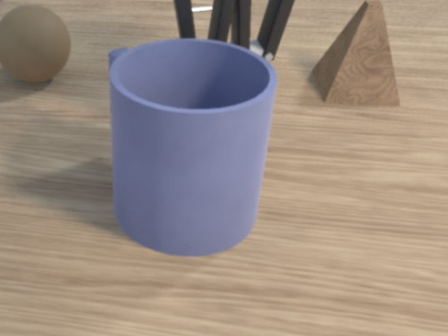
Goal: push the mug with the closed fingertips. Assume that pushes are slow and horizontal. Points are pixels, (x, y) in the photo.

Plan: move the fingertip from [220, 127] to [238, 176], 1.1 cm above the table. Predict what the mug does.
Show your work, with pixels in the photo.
In the photo, it goes mostly down.
The center of mass is at [180, 149]. Projected to the push's height, it's at [179, 186].
The push's line passes right of the center of mass.
Pushing down, right of the center of mass, turns it clockwise.
Answer: It slides, and turns clockwise by about 20° (seen from above).
